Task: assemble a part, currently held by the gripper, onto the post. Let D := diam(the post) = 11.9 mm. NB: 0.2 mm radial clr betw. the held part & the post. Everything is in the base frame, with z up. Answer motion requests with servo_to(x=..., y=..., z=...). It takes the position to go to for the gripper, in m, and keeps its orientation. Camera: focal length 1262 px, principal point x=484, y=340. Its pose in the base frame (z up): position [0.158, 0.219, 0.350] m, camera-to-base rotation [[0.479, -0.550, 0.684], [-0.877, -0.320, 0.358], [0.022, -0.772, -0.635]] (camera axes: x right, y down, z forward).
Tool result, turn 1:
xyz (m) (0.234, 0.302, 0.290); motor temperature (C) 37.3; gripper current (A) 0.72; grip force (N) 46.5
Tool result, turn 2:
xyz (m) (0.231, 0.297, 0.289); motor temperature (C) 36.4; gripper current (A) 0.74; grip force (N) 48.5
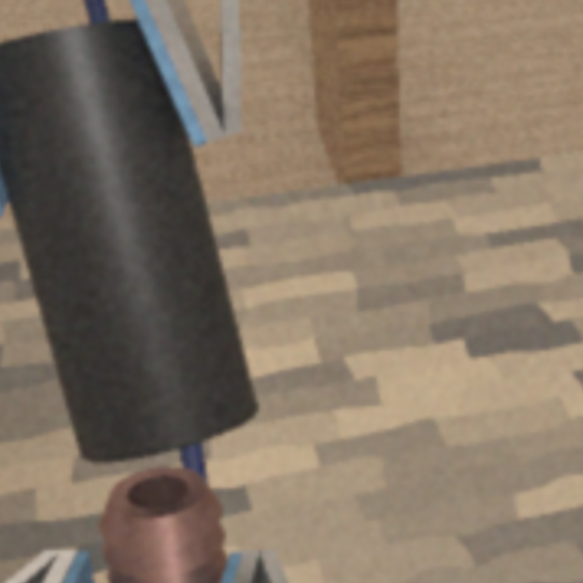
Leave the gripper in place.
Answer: servo_to(x=0.231, y=0.297, z=0.289)
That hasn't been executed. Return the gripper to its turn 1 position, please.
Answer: servo_to(x=0.234, y=0.302, z=0.290)
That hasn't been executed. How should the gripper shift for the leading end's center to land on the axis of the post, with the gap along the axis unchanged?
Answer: servo_to(x=0.230, y=0.298, z=0.289)
